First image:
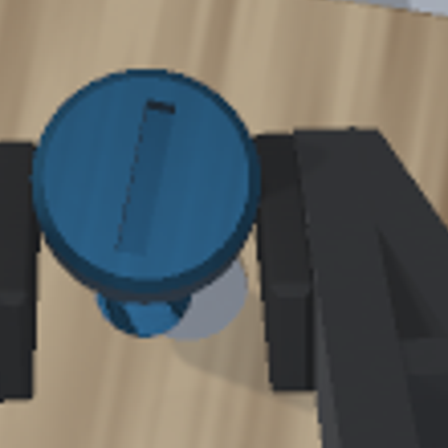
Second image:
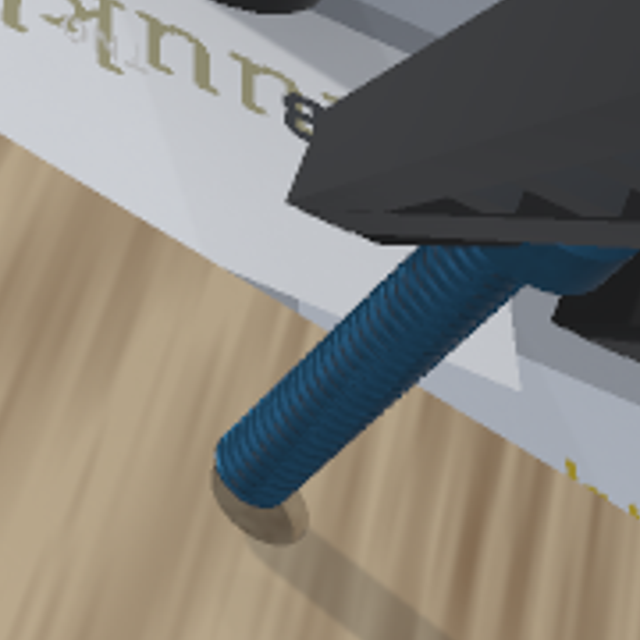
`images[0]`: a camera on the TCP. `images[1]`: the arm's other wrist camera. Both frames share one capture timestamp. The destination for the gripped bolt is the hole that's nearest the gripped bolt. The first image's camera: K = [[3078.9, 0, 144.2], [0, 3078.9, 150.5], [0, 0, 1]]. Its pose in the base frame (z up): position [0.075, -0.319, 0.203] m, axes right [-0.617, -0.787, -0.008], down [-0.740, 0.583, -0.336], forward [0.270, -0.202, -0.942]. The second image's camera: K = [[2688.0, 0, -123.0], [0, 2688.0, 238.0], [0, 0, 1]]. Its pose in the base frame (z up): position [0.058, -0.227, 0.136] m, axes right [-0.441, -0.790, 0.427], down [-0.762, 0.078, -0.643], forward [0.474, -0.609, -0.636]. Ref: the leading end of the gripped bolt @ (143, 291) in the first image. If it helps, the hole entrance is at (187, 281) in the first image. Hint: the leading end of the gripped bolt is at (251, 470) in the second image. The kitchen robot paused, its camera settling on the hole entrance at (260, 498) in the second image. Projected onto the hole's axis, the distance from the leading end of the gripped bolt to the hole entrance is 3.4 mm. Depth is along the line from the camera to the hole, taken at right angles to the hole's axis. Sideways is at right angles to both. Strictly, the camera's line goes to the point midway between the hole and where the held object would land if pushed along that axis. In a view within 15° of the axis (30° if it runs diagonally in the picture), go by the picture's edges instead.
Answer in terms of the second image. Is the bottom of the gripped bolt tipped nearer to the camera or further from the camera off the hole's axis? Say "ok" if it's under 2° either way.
Further

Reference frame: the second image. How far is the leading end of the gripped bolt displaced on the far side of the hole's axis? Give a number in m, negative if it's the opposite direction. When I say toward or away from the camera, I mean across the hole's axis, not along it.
-0.0027

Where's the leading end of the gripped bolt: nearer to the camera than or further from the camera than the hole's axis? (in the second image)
Nearer

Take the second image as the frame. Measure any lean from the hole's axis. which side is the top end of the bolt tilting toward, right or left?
right

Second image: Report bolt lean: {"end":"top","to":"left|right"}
{"end":"top","to":"right"}

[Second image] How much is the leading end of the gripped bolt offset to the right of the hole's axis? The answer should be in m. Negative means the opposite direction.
-0.0016

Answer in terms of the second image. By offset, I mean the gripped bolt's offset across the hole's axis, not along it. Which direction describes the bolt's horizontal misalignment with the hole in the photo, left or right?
Left
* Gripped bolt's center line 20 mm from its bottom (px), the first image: (145, 231)
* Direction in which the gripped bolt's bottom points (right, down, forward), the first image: [0.00, 0.21, 0.98]
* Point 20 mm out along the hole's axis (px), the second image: (427, 310)
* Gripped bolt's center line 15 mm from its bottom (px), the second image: (378, 352)
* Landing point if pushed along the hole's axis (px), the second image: (224, 501)
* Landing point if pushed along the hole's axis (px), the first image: (144, 307)
